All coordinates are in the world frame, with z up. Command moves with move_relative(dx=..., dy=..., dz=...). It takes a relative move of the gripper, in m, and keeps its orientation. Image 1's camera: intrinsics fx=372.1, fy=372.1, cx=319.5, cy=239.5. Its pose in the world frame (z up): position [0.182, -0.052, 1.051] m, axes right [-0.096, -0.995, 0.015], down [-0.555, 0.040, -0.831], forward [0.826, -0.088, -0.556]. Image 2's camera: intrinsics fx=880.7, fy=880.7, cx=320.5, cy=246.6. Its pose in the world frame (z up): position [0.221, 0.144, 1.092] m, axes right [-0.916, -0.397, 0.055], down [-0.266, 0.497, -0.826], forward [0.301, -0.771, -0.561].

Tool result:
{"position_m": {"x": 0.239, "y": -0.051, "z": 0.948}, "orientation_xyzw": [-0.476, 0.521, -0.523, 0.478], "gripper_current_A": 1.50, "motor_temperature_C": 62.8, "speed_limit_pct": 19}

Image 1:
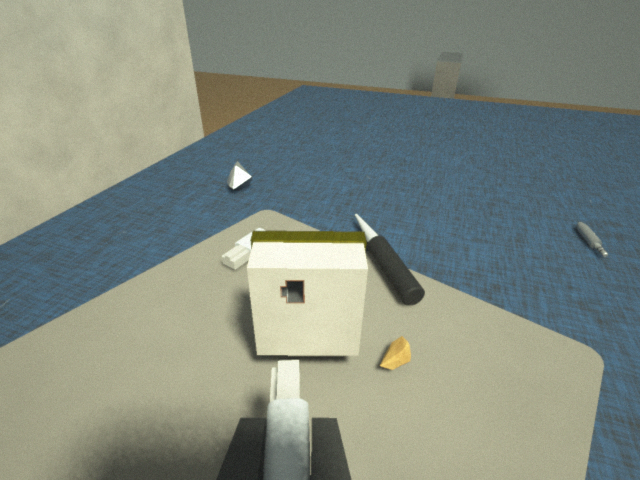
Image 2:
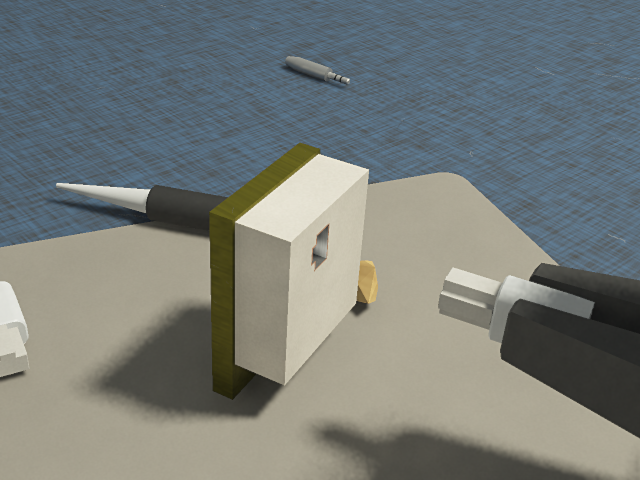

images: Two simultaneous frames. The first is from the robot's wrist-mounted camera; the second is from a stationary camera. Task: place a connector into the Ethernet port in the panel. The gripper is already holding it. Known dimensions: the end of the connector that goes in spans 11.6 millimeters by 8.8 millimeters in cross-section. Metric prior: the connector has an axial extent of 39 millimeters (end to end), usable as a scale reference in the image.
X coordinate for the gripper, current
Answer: 0.239

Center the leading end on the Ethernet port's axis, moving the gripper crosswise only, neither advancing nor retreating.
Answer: move_relative(dx=0.000, dy=0.000, dz=0.000)
